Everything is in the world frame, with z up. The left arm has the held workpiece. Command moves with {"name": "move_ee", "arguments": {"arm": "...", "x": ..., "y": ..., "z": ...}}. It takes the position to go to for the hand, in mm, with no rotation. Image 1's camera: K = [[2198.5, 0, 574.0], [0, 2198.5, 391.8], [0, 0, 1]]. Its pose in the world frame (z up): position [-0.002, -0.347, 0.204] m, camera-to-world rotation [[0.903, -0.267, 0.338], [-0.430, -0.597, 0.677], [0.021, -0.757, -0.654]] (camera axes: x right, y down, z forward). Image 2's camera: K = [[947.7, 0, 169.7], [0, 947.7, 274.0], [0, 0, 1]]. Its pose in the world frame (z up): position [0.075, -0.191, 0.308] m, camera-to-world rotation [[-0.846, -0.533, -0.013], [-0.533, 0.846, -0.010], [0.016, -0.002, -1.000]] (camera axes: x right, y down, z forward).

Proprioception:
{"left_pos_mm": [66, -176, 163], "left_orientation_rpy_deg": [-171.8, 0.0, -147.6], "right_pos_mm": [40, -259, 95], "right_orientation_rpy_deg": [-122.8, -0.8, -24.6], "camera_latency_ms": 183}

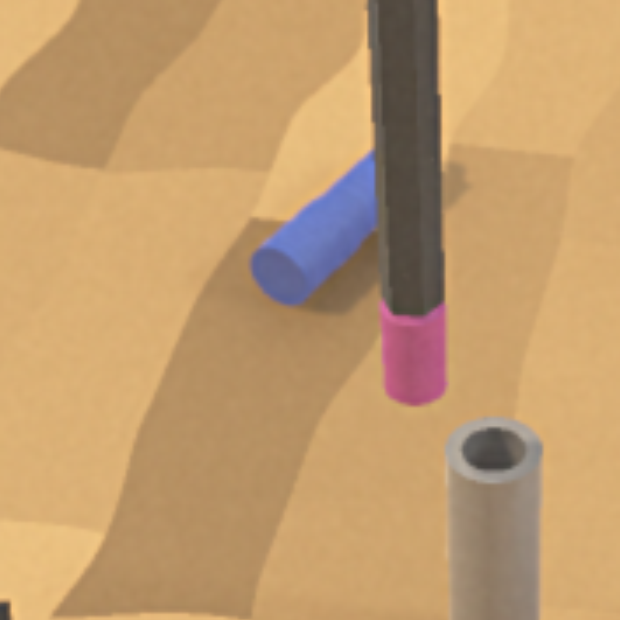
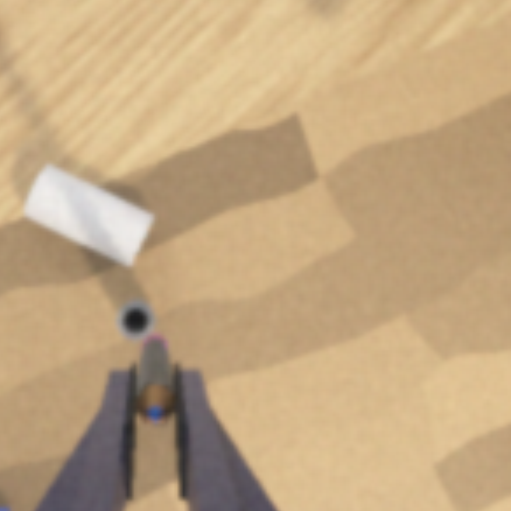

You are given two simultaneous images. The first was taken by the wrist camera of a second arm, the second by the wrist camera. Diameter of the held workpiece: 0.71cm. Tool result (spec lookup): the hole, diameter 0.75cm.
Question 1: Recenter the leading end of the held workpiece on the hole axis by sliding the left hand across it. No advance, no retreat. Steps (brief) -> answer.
Now at [66, -176, 163]
Move by [8, -3, 0]
x: 66 + 8 = 74
y: -176 - 3 = -179
z: 163 + 0 = 163
Answer: {"name": "move_ee", "arguments": {"arm": "left", "x": 74, "y": -179, "z": 163}}

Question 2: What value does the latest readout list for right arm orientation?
[-122.8, -0.8, -24.6]

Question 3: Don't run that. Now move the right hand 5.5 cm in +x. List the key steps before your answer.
Now at [40, -259, 95]
Move by [55, 0, 0]
x: 40 + 55 = 95
y: -259 + 0 = -259
z: 95 + 0 = 95
Answer: {"name": "move_ee", "arguments": {"arm": "right", "x": 95, "y": -259, "z": 95}}
